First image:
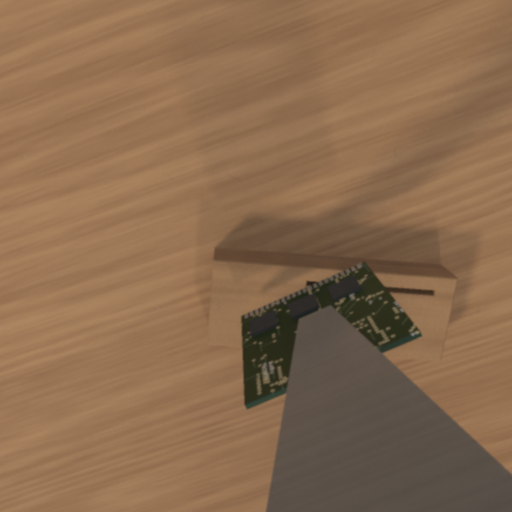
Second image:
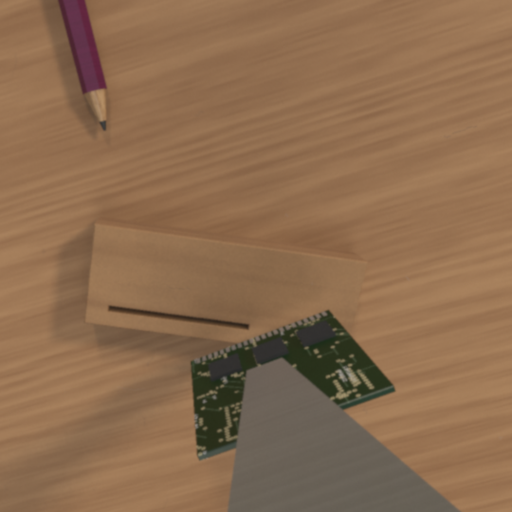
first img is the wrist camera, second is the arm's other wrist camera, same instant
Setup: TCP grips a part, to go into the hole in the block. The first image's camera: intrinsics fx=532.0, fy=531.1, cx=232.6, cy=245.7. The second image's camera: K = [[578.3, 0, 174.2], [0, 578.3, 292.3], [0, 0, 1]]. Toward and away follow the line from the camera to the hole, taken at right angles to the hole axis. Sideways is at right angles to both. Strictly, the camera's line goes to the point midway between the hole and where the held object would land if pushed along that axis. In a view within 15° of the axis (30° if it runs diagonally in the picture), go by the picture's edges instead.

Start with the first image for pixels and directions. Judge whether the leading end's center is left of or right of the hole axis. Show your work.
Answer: Leading end at [302, 290], hole at [370, 288]
Gap along the axis ≈ 8.4 mm
Pushed straight in, it lands at [299, 282]
Its miss has a component of 59.6 px left
Scale that way ≈ 2.78 px/mm
Offset = 59.6 / 2.78 = 21.4 mm
Answer: left
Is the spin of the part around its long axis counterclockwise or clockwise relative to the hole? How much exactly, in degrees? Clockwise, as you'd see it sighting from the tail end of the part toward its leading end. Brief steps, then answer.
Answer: Across its leading end, its midline runs from [243, 317] to [364, 263]
Matched to the hole, that would run from [237, 286] to [368, 295]
So it's rolled about 30° counterclockwise
Answer: counterclockwise, 30°
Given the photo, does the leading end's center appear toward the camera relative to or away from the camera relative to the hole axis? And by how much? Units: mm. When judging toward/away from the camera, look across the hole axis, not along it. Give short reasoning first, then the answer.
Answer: The first image: leading end at [302, 290], hole at [370, 288]
The second image: leading end at [259, 337], hole at [178, 318]
Let g be the gap along the axis, d the offset away from the first image's camera, and s the offset to the right in the first image
s ≈ -21.5 mm
In the first image it looks -12.1 mm out along the axis: 0.42 g + 0.9 d + 0.12 s = -12.1
In the second image it looks 6.8 mm out along the axis: 0.31 g - 0.86 d + 0.39 s = 6.8
Solving: g = 8.6 mm, d = -14.6 mm
Answer: toward, 14.6 mm
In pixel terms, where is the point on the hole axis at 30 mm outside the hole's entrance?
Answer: [394, 321]
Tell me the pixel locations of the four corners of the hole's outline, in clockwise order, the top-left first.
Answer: [307, 281], [434, 290], [433, 295], [306, 286]
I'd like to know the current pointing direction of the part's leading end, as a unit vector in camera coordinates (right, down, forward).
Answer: [0.00, -0.27, 0.96]
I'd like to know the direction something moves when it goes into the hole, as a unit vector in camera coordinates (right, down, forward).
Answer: [0.00, -0.27, 0.96]
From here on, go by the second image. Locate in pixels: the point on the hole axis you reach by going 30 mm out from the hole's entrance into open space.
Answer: [179, 351]
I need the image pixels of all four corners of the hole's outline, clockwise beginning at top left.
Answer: [108, 305], [248, 324], [247, 330], [108, 311]
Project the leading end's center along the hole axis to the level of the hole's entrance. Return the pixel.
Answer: [255, 328]
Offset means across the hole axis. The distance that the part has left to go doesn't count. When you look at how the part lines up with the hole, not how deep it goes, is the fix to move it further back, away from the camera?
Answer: No
